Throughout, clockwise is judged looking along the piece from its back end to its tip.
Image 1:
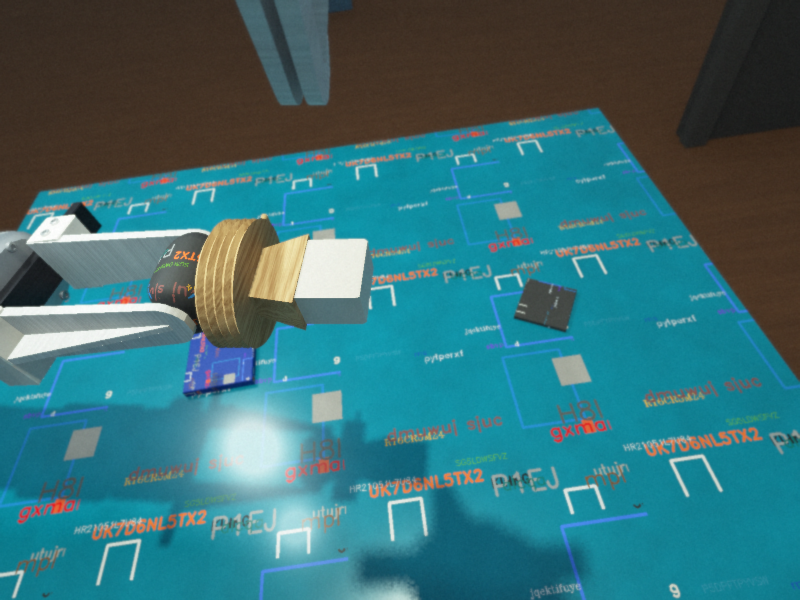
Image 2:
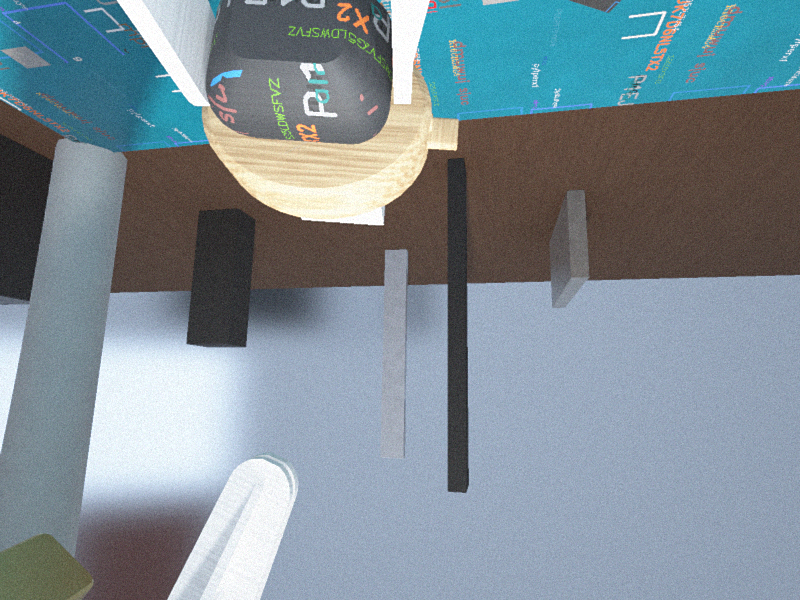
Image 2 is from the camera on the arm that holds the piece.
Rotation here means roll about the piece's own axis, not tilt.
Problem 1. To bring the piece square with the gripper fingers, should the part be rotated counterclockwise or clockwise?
Counterclockwise
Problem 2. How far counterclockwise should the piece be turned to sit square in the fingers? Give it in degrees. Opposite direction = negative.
+5
